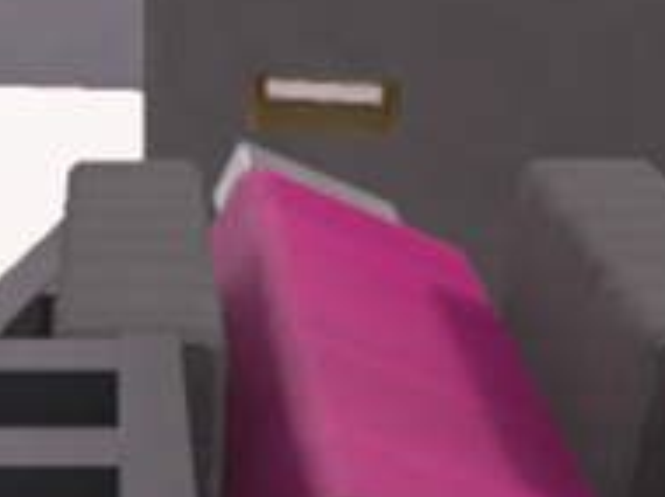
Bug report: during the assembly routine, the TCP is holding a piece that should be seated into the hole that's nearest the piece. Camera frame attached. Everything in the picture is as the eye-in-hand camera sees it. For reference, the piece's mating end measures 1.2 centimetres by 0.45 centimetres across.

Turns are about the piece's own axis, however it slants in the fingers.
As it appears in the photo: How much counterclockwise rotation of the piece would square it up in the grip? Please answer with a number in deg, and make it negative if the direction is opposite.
+24

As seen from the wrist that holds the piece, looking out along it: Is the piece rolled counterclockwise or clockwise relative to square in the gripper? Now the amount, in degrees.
24 deg clockwise

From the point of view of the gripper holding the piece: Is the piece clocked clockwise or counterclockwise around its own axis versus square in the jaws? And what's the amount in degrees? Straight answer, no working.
24 deg clockwise

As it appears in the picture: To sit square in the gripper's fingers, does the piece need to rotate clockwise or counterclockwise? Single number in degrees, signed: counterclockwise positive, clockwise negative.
+24
